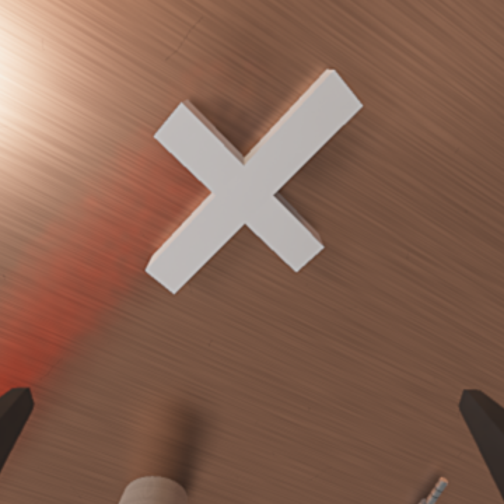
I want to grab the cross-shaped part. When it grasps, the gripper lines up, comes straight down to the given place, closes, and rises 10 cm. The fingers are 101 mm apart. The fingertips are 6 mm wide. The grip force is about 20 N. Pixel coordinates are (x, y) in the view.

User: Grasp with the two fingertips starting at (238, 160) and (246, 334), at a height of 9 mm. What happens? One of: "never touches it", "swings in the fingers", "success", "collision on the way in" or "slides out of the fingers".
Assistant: collision on the way in
